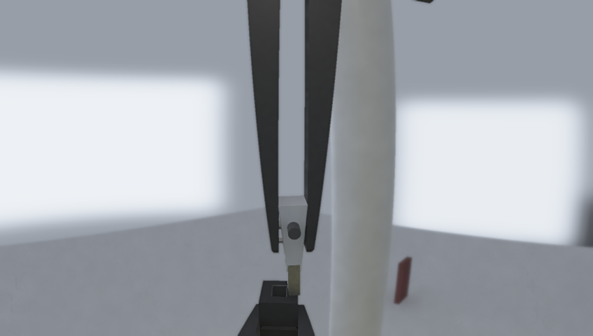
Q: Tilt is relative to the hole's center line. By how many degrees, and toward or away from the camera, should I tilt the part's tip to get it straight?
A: 2 degrees, toward the camera.
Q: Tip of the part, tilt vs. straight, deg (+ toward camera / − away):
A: -2°
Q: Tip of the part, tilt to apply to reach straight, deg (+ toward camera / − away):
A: 2°
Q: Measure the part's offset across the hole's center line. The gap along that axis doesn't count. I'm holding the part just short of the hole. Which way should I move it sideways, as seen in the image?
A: Left.
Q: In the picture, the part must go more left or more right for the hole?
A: More left
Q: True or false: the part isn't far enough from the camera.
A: True
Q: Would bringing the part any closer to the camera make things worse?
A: Yes
